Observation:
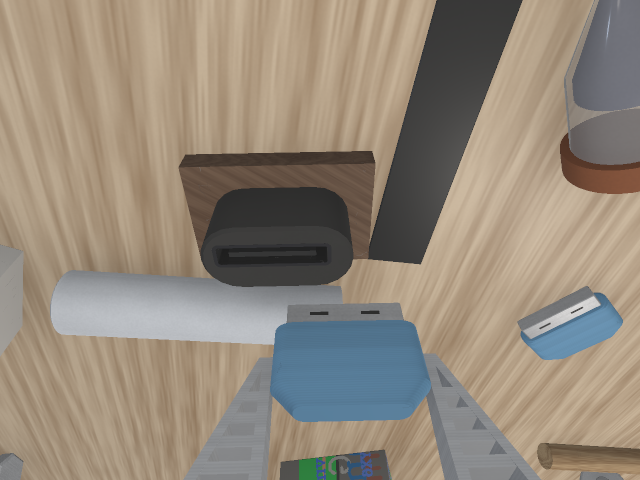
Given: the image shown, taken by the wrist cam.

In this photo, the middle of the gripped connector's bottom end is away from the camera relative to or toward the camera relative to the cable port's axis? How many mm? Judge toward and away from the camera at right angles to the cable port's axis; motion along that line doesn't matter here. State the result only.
away, 11.1 mm
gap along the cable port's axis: 11.0 mm
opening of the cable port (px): x=272, y=255
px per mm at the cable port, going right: 3.5
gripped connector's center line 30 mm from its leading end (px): x=352, y=406
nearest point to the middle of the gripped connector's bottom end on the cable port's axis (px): x=269, y=281
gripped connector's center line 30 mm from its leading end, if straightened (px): x=352, y=408
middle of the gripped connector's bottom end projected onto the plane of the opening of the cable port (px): x=341, y=283
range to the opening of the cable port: 11.9 cm
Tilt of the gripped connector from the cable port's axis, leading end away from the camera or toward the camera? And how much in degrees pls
away, 1°
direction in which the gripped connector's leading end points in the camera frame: [-0.02, -0.59, 0.81]
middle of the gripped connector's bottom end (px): x=343, y=310
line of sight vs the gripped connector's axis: 46°
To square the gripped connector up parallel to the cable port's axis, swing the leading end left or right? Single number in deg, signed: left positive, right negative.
0
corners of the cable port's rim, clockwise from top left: x=215, y=248, x=327, y=246, x=327, y=262, x=218, y=264
